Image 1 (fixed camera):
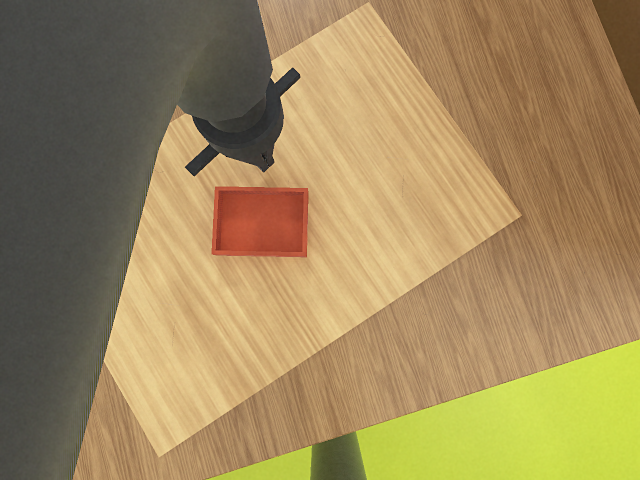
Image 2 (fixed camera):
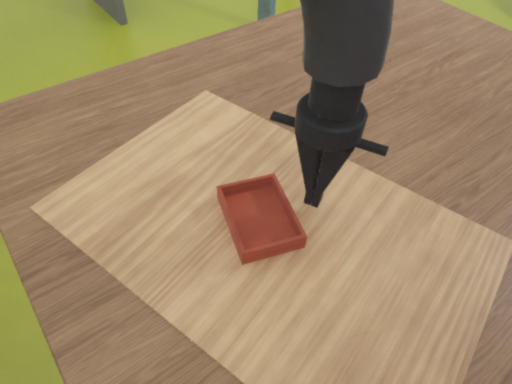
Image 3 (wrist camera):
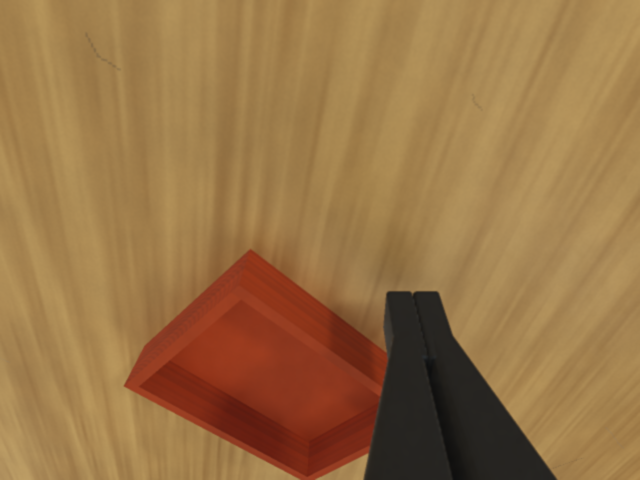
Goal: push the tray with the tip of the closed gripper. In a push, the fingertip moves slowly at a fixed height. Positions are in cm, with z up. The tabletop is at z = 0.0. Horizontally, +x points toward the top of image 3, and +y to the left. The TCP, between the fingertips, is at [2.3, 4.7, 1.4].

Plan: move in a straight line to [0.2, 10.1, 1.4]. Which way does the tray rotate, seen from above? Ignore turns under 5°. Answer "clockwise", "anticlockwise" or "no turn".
anticlockwise

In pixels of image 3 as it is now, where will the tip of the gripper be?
[251, 349]

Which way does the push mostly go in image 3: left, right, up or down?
left

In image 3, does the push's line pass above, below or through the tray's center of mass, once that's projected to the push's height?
Above it
